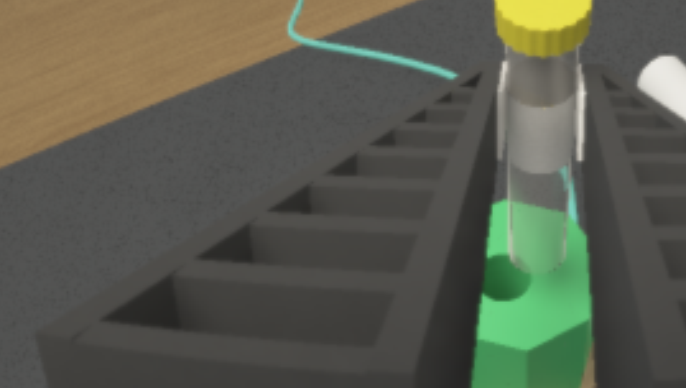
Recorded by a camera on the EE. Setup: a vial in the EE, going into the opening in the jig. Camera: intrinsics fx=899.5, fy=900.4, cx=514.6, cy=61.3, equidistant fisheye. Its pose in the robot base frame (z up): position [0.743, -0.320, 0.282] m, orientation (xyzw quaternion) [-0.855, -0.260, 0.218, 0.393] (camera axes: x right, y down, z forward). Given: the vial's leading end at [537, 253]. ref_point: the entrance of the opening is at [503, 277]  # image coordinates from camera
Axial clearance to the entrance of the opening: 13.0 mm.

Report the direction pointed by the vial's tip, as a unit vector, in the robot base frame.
[-0.21, 0.00, -0.98]
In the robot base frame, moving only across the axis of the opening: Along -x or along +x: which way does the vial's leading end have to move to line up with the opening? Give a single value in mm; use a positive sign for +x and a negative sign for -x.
-7.0
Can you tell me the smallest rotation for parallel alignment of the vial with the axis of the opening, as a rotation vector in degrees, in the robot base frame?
[0, 0, 0]
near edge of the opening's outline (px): [503, 301]
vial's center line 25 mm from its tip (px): [539, 184]
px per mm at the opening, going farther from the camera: 3.6
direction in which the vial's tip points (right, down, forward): [0.00, 0.71, 0.70]
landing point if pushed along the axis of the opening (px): [536, 283]
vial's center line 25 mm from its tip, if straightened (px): [539, 184]
